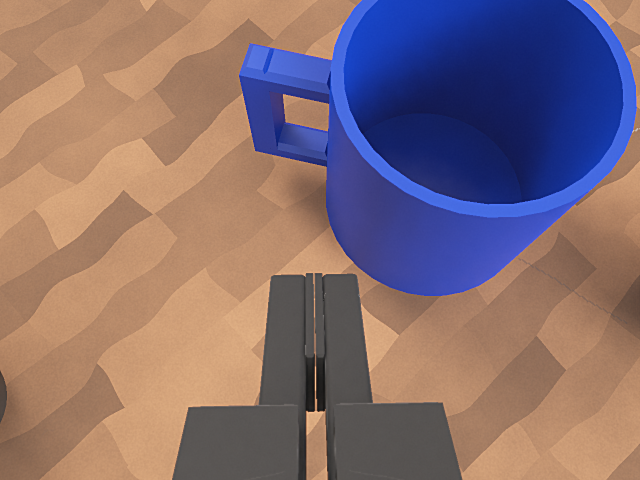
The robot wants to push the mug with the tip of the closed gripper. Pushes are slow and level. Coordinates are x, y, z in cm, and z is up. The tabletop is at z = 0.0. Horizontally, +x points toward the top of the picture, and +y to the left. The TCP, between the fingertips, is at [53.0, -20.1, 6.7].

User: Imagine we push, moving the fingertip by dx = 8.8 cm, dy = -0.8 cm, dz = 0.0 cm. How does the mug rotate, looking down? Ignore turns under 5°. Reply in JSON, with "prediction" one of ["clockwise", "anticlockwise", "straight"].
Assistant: {"prediction": "clockwise"}
